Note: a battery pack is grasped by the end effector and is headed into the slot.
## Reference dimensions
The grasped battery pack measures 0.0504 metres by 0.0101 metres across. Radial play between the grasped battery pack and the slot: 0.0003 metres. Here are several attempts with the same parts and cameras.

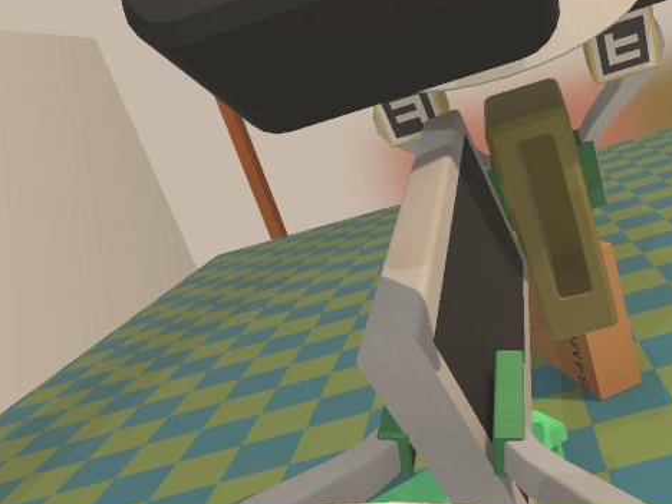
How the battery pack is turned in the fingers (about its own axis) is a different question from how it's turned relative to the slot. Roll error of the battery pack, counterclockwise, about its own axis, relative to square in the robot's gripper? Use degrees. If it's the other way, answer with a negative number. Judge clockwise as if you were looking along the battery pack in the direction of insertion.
22
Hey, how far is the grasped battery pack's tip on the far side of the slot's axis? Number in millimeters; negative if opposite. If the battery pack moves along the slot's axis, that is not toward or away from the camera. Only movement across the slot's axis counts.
-10.3
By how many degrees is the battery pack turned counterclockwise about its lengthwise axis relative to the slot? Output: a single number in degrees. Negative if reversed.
6
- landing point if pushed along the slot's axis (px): (479, 198)

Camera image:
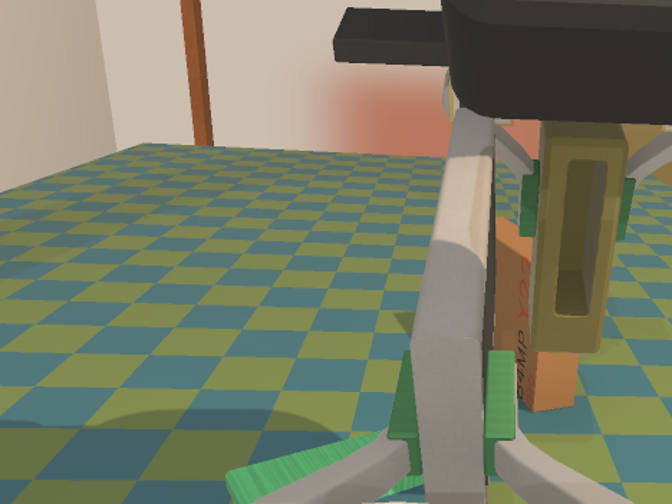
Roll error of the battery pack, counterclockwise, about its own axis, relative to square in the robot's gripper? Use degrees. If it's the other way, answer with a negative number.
0
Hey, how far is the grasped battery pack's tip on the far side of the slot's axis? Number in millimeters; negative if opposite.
-16.8
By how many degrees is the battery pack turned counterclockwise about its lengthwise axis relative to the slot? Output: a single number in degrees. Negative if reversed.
2
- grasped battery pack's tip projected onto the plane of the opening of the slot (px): (477, 195)

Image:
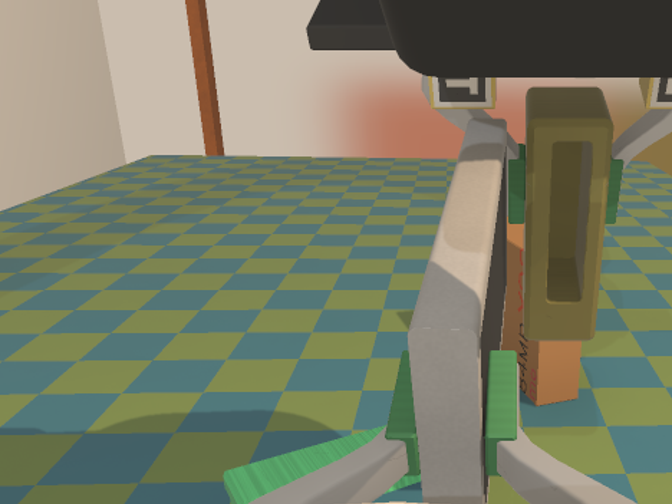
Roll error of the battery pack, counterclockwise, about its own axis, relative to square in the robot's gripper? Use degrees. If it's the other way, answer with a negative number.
0
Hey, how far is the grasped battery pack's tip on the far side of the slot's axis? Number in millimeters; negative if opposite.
-8.0
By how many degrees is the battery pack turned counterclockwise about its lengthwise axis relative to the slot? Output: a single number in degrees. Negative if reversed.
0
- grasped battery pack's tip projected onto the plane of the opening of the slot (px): (488, 206)

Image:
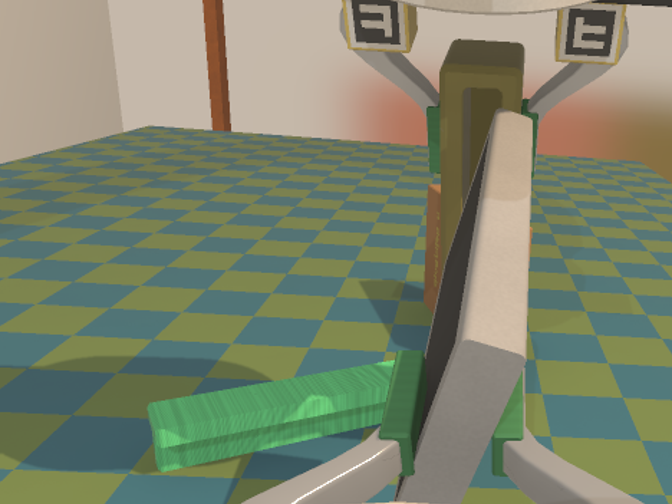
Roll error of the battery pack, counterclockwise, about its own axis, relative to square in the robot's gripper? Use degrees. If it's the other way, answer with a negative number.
-19
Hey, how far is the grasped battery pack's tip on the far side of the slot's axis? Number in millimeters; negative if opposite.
-0.9
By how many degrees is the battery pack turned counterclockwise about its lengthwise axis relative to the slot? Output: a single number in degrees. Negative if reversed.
-16
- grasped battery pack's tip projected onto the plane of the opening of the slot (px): (489, 175)

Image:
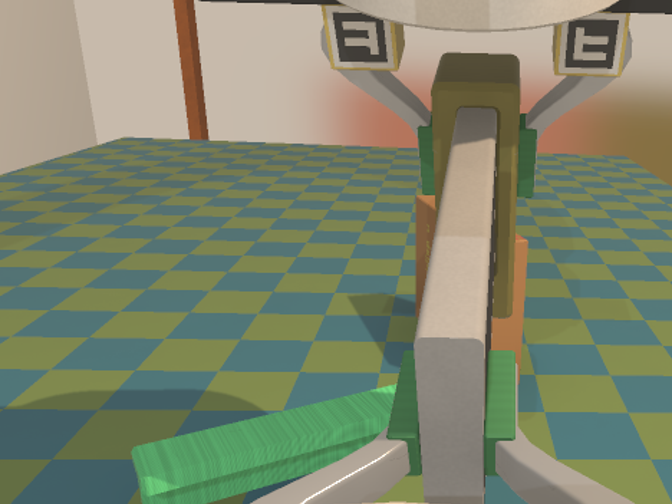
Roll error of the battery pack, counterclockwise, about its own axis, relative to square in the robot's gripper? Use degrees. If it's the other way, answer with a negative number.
-1
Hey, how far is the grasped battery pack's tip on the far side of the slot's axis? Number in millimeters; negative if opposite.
-0.1
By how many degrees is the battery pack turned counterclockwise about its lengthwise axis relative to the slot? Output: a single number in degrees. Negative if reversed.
0
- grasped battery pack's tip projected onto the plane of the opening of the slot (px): (477, 198)

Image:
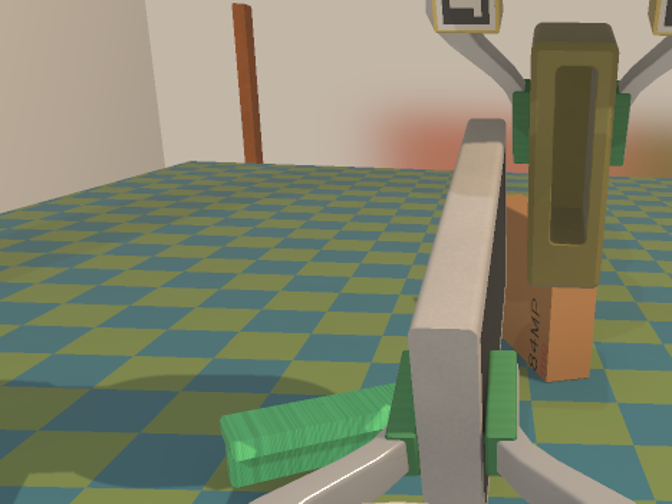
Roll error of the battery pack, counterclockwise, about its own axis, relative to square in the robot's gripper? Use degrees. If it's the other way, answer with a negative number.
0
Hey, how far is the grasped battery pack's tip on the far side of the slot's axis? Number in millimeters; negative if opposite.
12.1
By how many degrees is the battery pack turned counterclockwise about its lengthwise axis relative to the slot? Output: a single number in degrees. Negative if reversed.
0
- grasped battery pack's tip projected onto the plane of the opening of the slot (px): (490, 196)

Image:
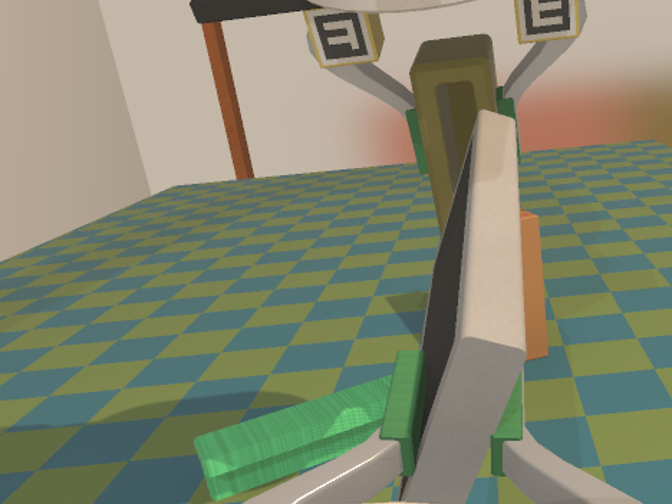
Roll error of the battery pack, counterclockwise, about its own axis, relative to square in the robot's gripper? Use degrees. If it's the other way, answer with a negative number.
-17
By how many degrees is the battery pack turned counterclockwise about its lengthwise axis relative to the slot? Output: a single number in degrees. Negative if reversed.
-24
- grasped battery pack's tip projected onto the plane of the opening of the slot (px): (475, 169)

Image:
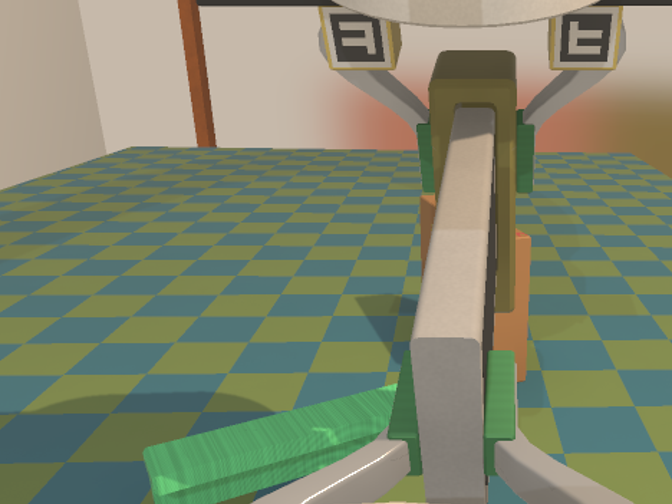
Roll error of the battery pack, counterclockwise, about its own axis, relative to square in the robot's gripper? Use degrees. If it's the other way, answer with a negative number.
0
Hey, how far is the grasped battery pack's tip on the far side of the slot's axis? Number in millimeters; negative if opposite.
0.0
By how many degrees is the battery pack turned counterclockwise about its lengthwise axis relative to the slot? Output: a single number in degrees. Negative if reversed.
0
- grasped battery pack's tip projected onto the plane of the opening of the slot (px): (477, 194)
